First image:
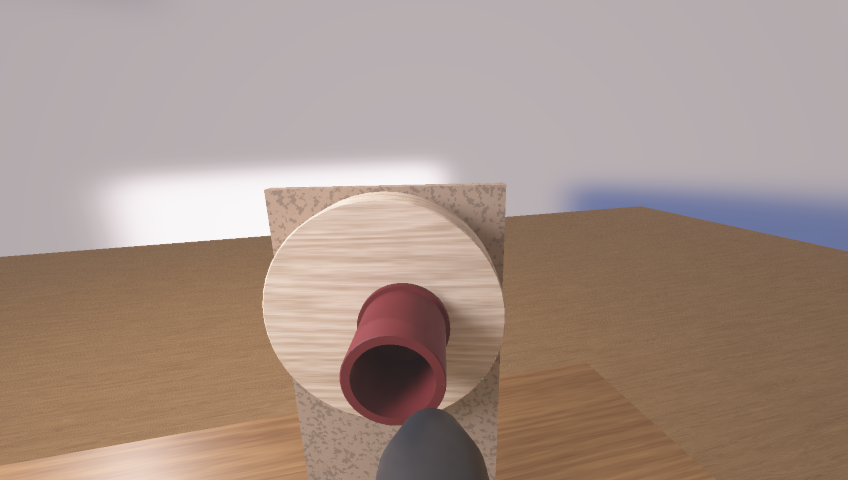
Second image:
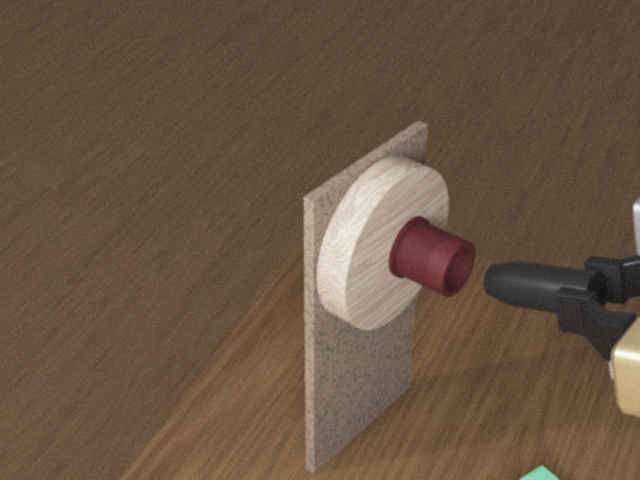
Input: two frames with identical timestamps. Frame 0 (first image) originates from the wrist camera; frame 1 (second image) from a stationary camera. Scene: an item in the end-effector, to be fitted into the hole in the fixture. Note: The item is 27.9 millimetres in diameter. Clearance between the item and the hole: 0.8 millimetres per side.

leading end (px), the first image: (431, 440)
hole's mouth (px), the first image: (392, 382)
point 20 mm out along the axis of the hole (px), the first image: (383, 429)
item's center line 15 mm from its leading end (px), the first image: (432, 472)
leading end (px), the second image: (492, 279)
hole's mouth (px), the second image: (459, 270)
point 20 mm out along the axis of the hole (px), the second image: (487, 283)
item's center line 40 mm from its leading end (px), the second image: (550, 288)
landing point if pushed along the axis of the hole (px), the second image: (470, 269)
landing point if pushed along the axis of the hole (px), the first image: (432, 402)
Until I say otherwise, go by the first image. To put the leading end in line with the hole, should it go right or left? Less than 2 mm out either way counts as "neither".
left
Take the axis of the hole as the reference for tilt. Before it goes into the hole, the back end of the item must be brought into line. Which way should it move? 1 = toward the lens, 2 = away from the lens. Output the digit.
2
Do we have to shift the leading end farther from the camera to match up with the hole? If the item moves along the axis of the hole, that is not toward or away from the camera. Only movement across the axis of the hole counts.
no
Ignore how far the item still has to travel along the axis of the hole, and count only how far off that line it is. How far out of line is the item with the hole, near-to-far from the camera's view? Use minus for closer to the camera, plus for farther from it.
+6.1 mm
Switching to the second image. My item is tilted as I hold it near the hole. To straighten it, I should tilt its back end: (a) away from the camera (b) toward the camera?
a
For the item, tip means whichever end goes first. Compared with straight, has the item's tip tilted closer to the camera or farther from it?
Farther from the camera.
